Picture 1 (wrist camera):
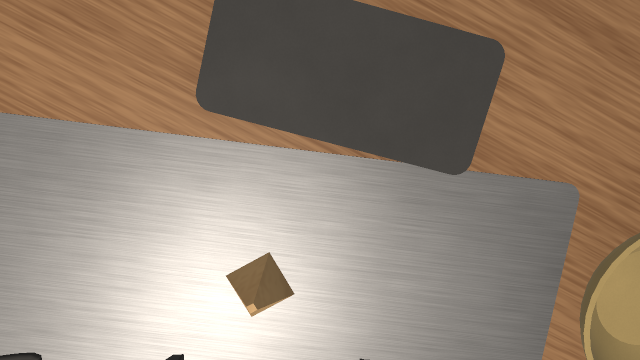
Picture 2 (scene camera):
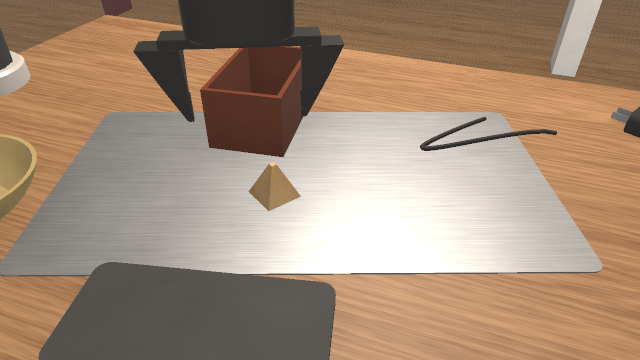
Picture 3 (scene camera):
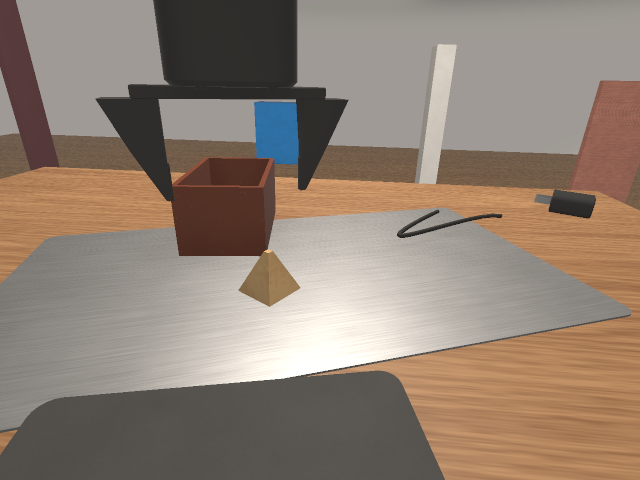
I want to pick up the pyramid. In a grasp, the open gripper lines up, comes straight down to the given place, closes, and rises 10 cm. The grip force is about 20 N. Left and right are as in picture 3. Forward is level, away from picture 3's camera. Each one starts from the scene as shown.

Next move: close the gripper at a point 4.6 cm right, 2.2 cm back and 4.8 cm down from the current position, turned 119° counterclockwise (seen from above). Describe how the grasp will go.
A finger hits the pyramid on the way in.

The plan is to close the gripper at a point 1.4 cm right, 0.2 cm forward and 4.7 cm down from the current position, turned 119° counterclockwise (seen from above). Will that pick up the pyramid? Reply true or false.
true

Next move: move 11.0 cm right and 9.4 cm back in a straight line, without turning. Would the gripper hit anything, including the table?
No

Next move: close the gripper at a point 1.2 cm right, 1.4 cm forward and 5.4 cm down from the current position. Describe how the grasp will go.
It slips out as the fingers close.

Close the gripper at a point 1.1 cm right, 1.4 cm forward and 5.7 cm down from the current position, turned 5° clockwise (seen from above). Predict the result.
It slips out as the fingers close.

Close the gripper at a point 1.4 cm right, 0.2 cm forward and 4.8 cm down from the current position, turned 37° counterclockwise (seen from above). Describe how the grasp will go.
It's held firmly, and lifts cleanly.
